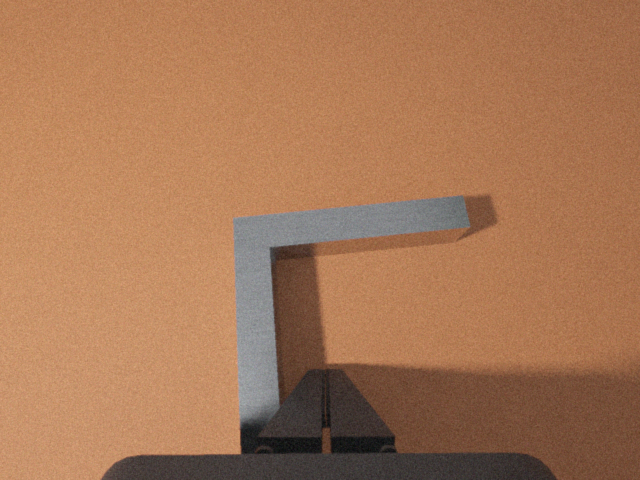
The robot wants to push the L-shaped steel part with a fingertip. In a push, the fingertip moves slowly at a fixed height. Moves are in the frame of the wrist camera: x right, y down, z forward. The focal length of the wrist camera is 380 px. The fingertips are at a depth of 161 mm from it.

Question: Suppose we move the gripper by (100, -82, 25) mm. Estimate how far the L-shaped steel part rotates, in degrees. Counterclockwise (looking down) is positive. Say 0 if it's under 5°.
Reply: 0

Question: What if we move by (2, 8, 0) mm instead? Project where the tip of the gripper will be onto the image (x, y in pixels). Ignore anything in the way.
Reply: (329, 393)
